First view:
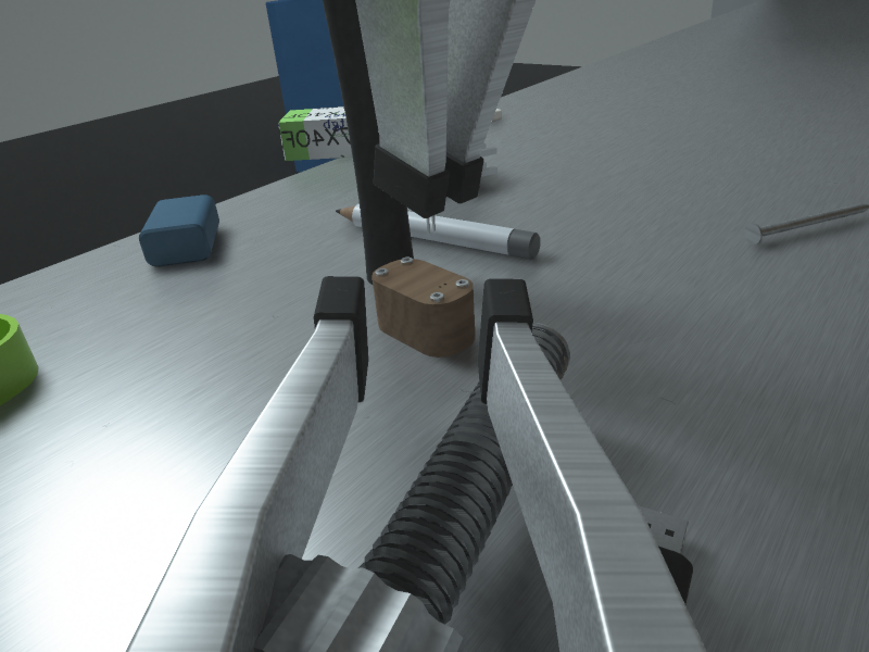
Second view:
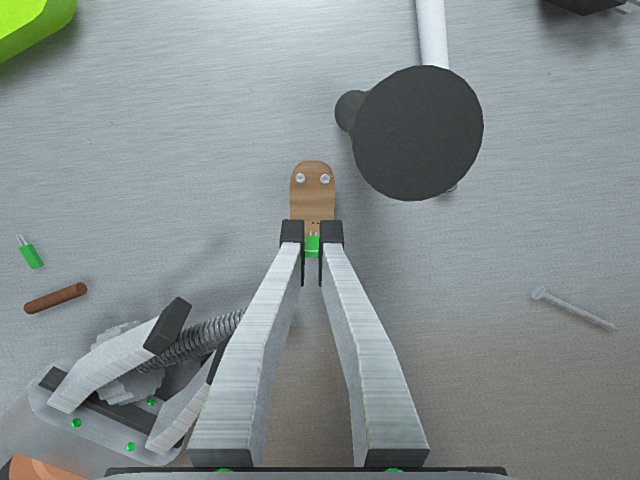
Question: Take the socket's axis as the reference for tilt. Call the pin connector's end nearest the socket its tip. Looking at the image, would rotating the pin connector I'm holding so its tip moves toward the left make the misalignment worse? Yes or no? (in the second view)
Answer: No
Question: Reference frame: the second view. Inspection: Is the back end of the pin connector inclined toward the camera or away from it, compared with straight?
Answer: The back end is inclined 3.6° away from the camera.
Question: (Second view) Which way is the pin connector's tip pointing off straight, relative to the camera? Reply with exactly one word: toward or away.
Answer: toward
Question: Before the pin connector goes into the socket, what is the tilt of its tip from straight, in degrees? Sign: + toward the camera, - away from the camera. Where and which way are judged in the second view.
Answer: +3.6°
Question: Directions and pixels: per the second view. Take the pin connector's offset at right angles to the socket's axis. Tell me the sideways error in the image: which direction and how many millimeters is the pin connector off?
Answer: Left, 1.0 mm
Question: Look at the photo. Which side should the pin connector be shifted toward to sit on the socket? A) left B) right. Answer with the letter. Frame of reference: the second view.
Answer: B
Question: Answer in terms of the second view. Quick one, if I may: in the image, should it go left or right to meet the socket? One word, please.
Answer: right
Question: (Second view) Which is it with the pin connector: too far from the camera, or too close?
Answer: Too close to the camera, 2.8 mm.
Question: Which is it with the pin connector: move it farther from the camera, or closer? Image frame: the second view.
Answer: Move it farther from the camera, 2.8 mm.
